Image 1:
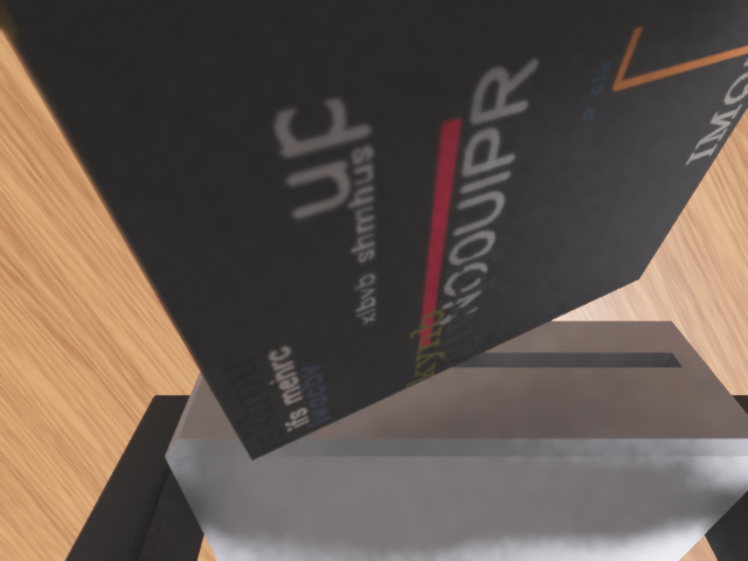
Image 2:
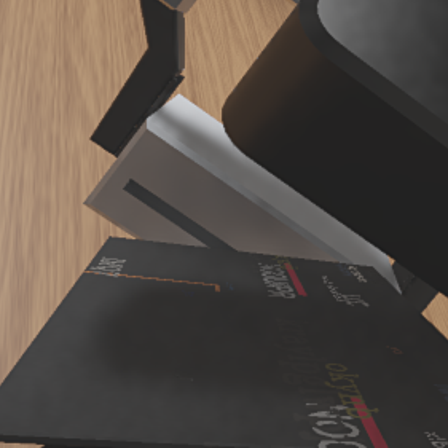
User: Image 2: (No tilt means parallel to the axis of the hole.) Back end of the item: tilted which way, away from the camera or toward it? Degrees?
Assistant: Toward the camera, 9°
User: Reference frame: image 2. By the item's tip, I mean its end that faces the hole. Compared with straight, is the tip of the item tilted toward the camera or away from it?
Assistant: The tip is tilted 9° away from the camera.
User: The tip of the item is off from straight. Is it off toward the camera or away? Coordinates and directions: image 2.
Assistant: away
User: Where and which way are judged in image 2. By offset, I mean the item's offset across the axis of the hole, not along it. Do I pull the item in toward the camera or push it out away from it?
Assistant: Push it out away from the camera, 3 mm.
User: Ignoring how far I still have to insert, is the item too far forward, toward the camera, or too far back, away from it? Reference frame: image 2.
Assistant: It's too far forward.
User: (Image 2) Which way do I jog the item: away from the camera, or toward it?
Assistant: away
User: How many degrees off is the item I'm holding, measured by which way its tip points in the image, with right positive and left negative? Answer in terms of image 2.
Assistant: -5°
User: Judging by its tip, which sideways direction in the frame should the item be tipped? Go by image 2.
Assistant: Right
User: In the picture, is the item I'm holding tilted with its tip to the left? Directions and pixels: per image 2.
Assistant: Yes
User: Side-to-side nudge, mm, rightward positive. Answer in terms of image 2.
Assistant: -2 mm
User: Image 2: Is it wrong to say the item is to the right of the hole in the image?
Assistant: No
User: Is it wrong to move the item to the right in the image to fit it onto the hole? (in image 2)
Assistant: Yes
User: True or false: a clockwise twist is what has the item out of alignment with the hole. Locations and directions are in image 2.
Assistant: False
